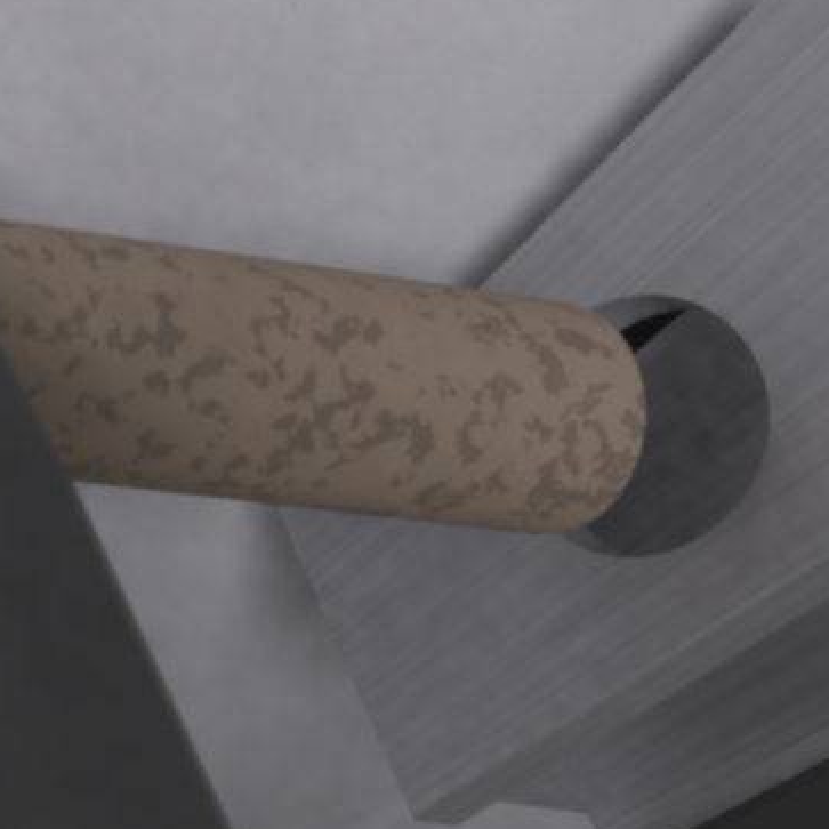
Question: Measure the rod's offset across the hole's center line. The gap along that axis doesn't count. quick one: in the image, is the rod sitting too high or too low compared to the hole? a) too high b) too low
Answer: b
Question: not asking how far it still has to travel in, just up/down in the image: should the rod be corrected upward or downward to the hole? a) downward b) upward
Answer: b
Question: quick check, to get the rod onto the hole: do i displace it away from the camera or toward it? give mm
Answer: toward the camera, 1 mm
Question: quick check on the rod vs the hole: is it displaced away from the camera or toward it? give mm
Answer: away from the camera, 1 mm
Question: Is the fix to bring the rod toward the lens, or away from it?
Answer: Toward the lens, 1 mm.
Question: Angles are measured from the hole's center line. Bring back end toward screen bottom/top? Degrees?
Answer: Toward screen top, 6°
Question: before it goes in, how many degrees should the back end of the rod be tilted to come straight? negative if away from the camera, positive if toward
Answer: +5°
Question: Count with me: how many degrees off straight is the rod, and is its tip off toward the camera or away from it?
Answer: 5 degrees, toward the camera.
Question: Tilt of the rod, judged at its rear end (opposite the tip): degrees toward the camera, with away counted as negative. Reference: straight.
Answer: -5°
